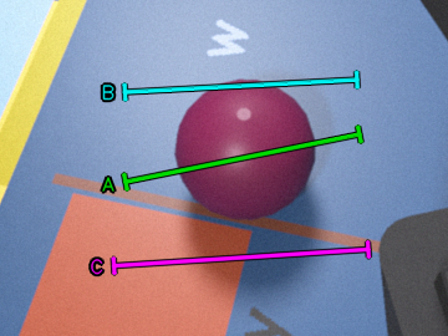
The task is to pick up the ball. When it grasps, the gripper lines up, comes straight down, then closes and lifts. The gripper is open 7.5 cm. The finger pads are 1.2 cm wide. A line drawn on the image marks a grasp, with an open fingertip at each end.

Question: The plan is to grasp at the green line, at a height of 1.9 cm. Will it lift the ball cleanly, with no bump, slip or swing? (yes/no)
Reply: yes
